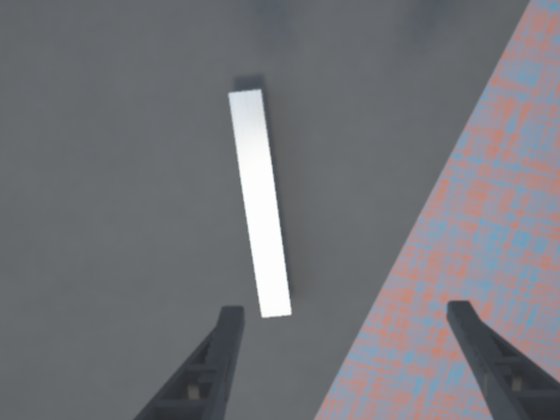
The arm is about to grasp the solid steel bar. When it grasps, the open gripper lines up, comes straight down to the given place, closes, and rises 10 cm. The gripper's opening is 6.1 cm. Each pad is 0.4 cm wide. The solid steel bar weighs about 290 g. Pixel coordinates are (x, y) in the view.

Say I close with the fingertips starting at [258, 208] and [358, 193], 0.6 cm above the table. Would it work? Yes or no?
No
